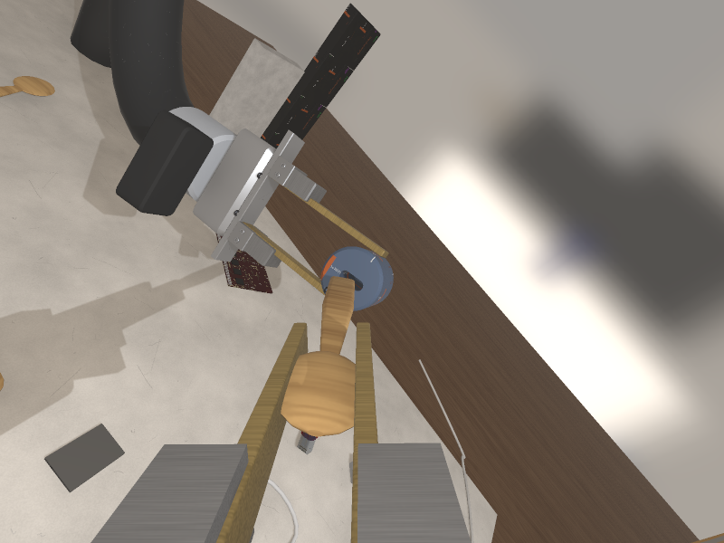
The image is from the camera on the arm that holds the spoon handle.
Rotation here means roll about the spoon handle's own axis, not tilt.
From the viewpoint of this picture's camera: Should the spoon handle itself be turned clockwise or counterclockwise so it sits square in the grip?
counterclockwise

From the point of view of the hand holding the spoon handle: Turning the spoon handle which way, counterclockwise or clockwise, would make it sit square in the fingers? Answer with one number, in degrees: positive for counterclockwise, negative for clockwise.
11

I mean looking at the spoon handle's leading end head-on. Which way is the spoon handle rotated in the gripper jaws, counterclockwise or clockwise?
counterclockwise
